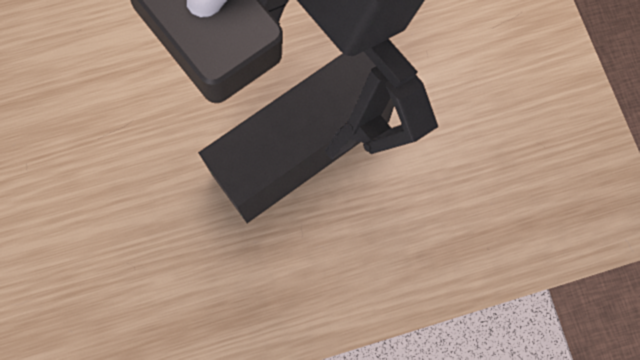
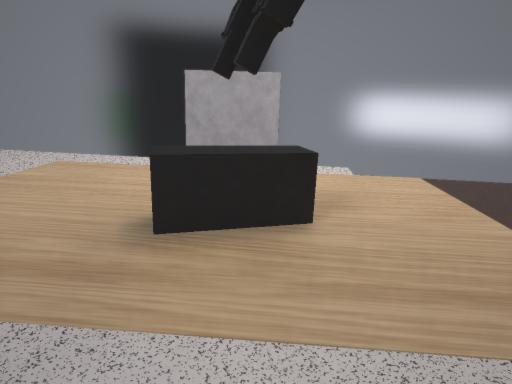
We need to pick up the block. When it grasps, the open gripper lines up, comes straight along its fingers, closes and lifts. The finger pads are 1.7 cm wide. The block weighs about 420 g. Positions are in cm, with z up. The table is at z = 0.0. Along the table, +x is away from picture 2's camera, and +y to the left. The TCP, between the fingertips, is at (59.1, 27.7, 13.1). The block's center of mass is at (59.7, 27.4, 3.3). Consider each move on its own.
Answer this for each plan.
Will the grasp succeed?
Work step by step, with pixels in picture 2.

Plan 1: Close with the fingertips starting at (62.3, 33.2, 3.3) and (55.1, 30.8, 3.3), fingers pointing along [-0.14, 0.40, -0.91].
Open fingertips: (175, 176) and (186, 198)
Their height above the table: 3.3 cm
Way in: clear.
The fingers overlap it by 4.1 cm from their tips.
Width at the pads: 5.0 cm
Once gripped, the pads press on it head-on.
Weight: about 420 g
Center of mass: (232, 185)
The pads can hold that.
Answer: Yes.

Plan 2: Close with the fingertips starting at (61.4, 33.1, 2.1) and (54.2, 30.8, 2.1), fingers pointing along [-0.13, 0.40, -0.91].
Open fingertips: (175, 190) and (184, 216)
Their height above the table: 2.1 cm
Way in: clear.
The fingers overlap it by 5.4 cm from their tips.
Width at the pads: 4.9 cm
Once gripped, the pads press on it head-on.
Weight: about 420 g
Center of mass: (232, 185)
The pads can hold that.
Answer: Yes.
